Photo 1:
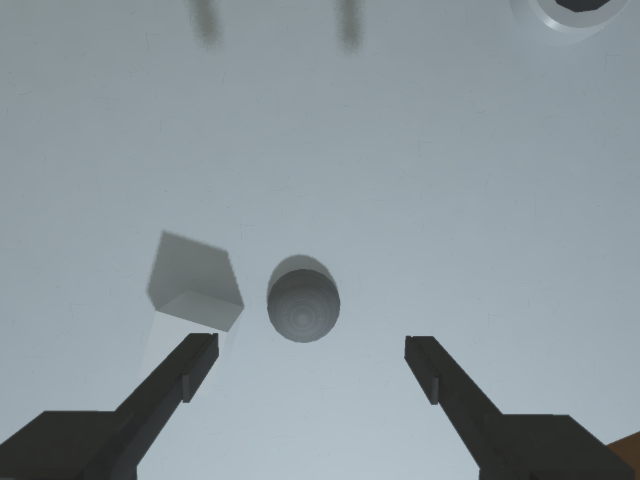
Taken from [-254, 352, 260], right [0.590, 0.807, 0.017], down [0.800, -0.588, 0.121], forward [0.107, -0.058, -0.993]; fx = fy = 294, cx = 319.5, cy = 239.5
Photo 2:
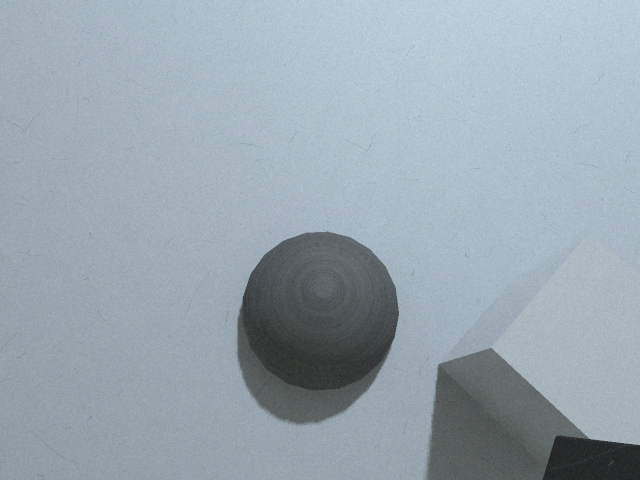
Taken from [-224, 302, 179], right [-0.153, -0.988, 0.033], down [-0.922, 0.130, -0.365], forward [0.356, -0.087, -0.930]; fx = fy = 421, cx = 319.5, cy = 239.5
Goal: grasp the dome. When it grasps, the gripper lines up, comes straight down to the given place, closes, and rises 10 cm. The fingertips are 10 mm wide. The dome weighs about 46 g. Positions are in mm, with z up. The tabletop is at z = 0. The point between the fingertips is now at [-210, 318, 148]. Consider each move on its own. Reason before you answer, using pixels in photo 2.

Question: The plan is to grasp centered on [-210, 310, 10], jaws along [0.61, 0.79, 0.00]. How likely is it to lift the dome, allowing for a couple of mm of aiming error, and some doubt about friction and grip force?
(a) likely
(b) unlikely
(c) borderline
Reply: Open fingertips: [198, 321] and [365, 418]
Their height above the table: 10 mm
Way in: clear.
The fingers overlap it by 12 mm from their tips.
They meet a corner or a slope.
That's too steep for friction to hold.
Answer: b

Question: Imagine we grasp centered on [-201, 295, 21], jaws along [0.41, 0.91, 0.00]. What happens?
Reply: Open fingertips: [220, 309] and [413, 363]
Their height above the table: 21 mm
Way in: clear.
The fingers overlap it by 10 mm from their tips.
They meet a corner or a slope.
That's too steep for friction to hold.
Answer: It slips out of the fingers as they lift.
